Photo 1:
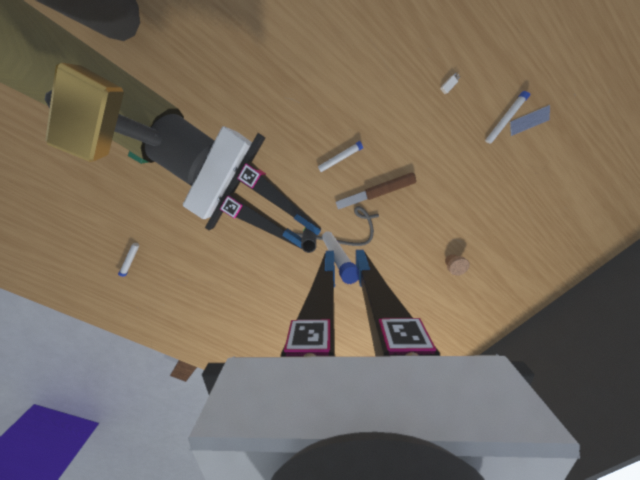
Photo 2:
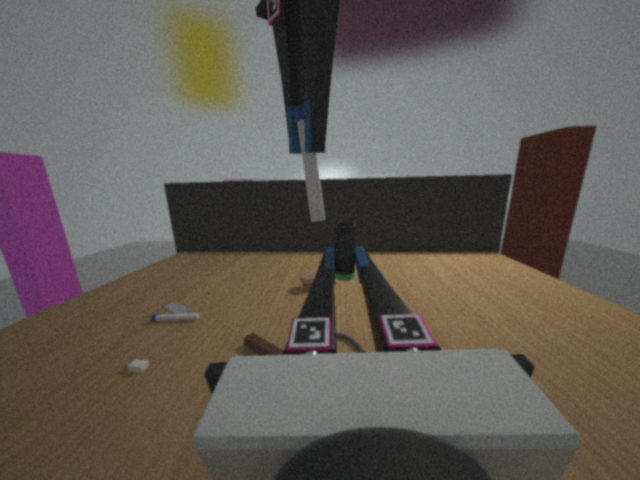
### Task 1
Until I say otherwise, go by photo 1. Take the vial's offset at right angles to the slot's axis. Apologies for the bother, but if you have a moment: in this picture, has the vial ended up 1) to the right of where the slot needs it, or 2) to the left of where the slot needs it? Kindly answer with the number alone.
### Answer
1
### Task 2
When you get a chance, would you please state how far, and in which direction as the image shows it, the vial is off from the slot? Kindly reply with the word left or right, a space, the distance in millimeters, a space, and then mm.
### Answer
right 18.3 mm
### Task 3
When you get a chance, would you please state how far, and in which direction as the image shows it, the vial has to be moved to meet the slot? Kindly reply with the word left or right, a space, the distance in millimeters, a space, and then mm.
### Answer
left 18.3 mm
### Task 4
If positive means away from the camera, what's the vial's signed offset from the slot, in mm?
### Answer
-10.4 mm
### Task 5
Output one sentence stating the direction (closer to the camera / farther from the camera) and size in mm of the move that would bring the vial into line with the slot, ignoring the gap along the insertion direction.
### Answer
Move it 10.4 mm farther from the camera.
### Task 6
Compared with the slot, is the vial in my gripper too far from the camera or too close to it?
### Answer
It's too close to the camera.
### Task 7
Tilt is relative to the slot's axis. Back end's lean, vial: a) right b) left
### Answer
a
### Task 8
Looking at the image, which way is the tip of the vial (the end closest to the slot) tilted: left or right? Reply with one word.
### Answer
left
